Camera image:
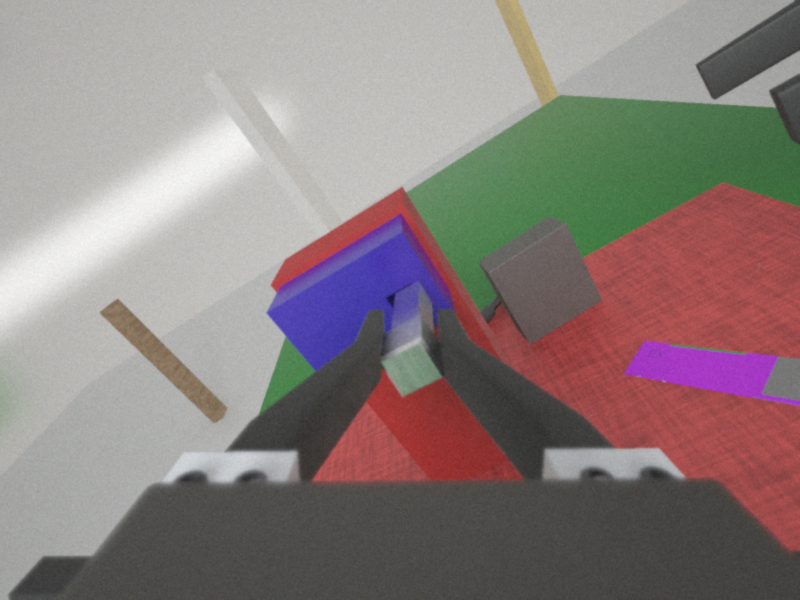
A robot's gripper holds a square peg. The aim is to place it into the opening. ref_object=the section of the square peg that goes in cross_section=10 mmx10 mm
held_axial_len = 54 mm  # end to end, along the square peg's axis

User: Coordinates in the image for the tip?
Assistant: [413, 297]

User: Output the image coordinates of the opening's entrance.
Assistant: [406, 302]

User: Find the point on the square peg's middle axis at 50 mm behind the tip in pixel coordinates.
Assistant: [411, 362]

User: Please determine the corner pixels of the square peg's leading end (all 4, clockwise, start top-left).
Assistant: [395, 293], [418, 280], [431, 302], [409, 314]

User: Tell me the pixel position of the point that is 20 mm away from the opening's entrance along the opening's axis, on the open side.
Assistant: [407, 328]

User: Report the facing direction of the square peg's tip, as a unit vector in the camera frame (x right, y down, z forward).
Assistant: [0.04, -0.36, 0.93]

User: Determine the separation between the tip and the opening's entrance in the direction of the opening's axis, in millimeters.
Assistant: 2 mm

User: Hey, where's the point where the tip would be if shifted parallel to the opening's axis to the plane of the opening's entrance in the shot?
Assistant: [413, 295]

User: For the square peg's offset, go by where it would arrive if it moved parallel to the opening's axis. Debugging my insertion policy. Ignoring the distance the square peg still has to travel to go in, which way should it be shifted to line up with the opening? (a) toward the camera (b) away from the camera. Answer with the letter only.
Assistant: b

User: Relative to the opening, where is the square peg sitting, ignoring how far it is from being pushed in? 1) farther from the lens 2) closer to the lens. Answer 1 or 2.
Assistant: 2

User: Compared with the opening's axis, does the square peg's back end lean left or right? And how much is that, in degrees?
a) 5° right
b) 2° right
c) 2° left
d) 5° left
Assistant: c

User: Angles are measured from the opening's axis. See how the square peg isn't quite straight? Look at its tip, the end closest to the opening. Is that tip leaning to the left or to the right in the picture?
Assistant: Right

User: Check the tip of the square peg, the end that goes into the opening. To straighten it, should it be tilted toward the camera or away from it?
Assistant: Toward the camera

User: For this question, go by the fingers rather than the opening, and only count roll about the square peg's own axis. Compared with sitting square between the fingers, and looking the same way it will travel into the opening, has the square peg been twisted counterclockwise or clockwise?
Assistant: counterclockwise

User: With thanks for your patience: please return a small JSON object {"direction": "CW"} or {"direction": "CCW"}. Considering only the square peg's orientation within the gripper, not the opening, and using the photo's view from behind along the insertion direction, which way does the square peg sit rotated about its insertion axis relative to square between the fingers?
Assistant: {"direction": "CCW"}

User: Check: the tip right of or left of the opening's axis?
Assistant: right

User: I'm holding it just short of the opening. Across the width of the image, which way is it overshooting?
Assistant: To the right.
